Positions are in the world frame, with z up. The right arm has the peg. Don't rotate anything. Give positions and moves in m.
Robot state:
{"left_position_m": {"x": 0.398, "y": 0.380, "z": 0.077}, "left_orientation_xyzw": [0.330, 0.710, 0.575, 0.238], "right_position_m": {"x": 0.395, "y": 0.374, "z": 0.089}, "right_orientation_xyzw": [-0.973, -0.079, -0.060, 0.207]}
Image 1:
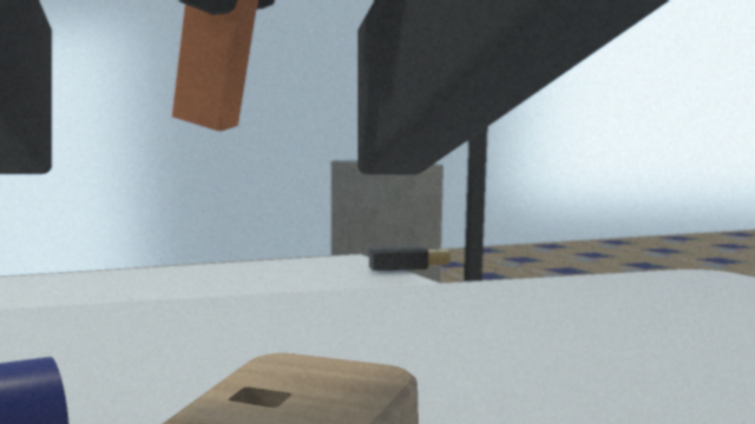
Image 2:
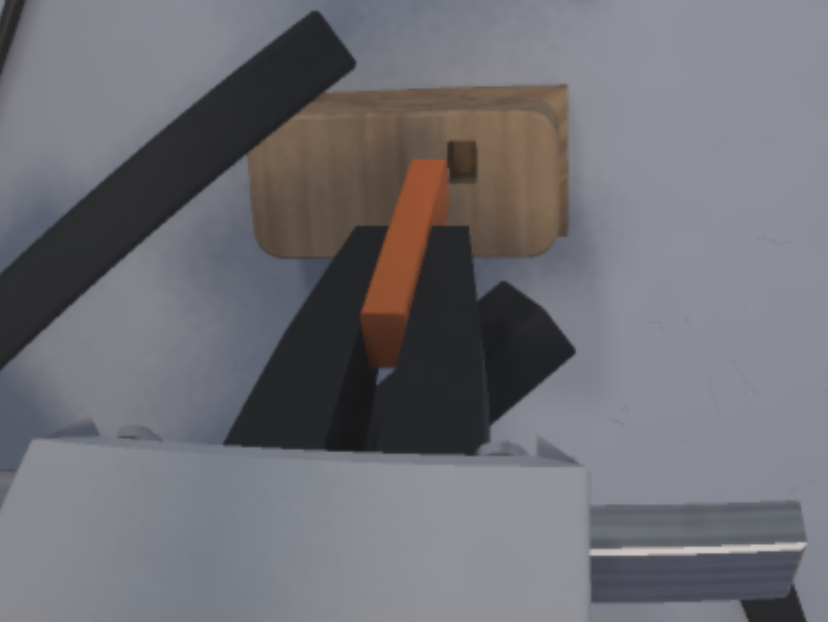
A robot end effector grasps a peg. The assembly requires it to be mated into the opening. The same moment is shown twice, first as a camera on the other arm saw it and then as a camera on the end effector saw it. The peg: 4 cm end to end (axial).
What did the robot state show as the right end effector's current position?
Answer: {"x": 0.395, "y": 0.374, "z": 0.089}

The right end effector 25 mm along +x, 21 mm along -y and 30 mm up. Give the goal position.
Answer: {"x": 0.420, "y": 0.353, "z": 0.119}
